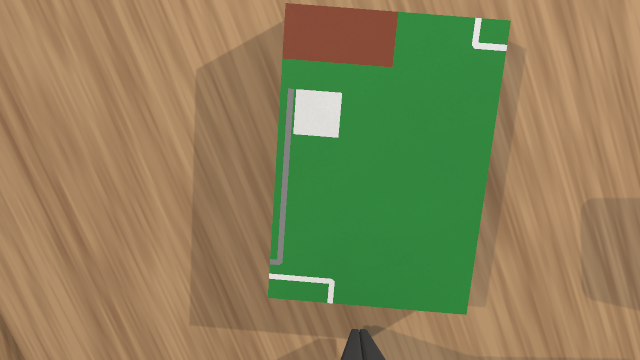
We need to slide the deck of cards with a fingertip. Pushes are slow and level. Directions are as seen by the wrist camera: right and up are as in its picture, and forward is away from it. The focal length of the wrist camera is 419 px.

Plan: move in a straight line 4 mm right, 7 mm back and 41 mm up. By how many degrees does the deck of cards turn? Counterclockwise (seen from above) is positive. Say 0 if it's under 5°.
0
